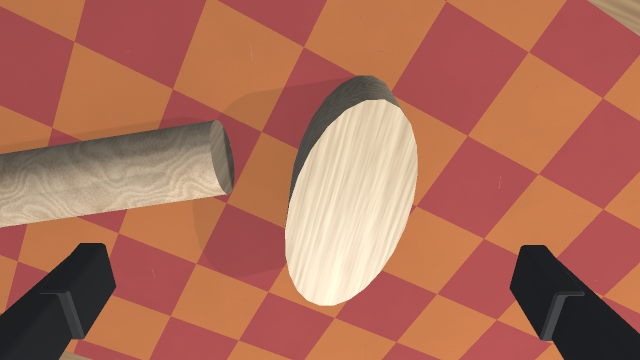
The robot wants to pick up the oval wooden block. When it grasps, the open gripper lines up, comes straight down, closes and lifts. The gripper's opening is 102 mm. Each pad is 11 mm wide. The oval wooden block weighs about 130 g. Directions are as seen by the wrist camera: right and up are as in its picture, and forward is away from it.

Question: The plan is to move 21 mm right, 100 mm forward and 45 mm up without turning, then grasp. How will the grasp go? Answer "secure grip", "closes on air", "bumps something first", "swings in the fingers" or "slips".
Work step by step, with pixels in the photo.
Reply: Open fingertips: (255, 131) and (462, 133)
Their height above the table: 16 mm
Way in: clear.
The fingers overlap it by 27 mm from their tips.
Width at the pads: 50 mm
Once gripped, the pads press on it about 15° from head-on.
Weight: about 130 g
Center of mass: (345, 193), 32 mm horizontally from the middle of where it's gripped
The pads can hold that.
Answer: secure grip
